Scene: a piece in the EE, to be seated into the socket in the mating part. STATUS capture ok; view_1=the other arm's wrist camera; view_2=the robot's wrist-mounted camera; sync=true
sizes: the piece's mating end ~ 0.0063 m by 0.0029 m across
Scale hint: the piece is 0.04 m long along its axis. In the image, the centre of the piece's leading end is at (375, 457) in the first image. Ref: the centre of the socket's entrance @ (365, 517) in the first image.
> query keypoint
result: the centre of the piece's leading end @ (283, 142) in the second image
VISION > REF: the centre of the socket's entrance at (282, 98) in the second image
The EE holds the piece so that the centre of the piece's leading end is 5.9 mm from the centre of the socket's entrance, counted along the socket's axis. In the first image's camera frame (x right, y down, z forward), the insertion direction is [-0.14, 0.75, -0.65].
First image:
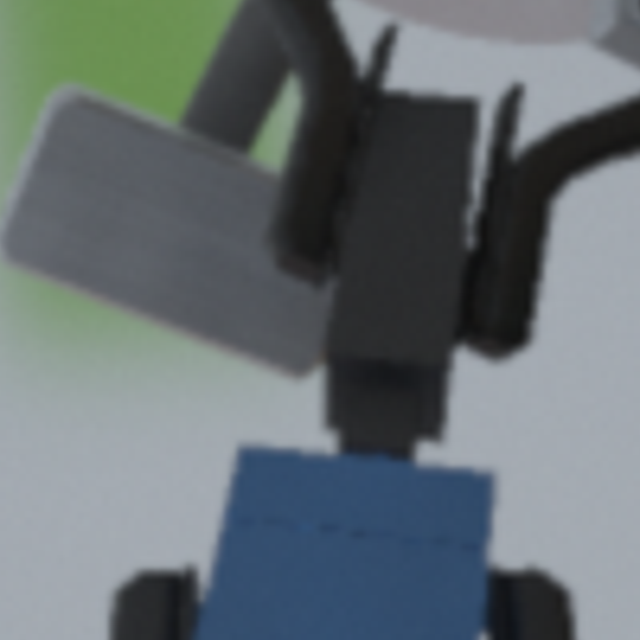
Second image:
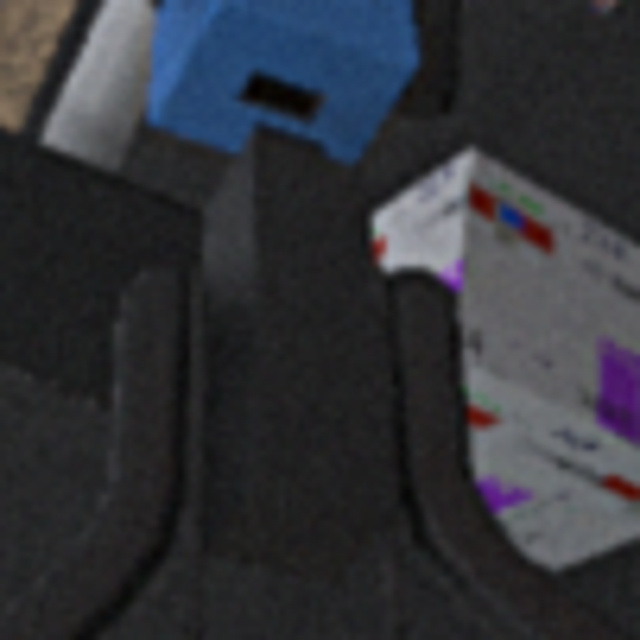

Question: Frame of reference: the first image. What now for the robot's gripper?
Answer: It's lined up and straight, so guide it straight in.
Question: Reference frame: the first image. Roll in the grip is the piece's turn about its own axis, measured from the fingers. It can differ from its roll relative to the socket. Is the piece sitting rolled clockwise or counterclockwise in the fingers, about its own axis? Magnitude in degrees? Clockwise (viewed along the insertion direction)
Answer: Clockwise, 25.1°
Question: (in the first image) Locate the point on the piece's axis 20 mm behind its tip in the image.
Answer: (403, 277)
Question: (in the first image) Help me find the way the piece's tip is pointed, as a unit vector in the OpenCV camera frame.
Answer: [-0.14, 0.74, -0.65]
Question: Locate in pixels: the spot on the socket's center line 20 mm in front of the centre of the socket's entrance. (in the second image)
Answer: (288, 262)
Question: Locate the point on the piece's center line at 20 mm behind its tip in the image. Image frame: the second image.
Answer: (290, 318)
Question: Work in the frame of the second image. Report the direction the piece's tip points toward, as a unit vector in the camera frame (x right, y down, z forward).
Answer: [-0.01, -0.62, 0.79]
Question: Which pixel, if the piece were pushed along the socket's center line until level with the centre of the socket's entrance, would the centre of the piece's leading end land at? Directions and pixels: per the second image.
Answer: (282, 98)
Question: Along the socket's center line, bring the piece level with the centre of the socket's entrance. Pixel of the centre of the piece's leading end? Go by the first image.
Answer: (365, 517)
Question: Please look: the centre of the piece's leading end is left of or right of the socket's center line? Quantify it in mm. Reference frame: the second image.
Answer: 0.0 mm
